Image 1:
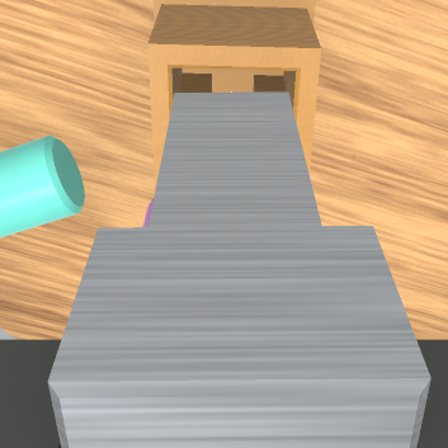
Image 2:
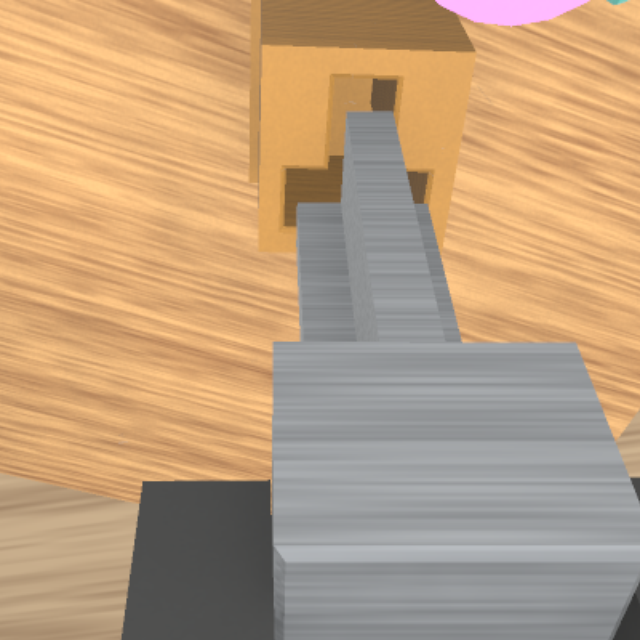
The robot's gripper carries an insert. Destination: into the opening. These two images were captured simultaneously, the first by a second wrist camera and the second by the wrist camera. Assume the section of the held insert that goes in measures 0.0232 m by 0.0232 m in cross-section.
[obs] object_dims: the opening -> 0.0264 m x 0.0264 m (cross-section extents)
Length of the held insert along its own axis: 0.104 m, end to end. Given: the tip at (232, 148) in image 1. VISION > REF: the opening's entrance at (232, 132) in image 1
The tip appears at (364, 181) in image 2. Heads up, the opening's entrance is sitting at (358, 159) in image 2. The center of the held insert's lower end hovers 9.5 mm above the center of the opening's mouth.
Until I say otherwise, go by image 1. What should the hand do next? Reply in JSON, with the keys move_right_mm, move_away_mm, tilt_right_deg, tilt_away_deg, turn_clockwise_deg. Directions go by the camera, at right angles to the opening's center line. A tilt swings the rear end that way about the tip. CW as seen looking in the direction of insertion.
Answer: {"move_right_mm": 0.2, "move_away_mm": 0.0, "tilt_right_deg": 0, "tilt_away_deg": 2, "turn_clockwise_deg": 2}

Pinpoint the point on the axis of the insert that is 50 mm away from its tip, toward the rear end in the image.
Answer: (234, 258)

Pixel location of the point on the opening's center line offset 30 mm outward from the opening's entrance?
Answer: (232, 189)

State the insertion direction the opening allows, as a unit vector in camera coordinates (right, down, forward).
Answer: [-0.01, -0.64, 0.77]

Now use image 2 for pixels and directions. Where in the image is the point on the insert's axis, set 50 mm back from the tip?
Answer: (389, 347)

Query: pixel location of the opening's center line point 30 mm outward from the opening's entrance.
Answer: (373, 236)

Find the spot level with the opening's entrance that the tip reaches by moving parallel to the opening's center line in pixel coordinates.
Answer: (359, 159)

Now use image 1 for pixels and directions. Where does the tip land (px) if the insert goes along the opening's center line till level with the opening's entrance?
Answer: (232, 132)

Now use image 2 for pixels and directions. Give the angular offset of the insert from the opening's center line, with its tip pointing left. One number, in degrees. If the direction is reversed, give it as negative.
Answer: -1.0

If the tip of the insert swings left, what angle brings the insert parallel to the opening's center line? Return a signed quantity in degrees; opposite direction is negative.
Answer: +1.0
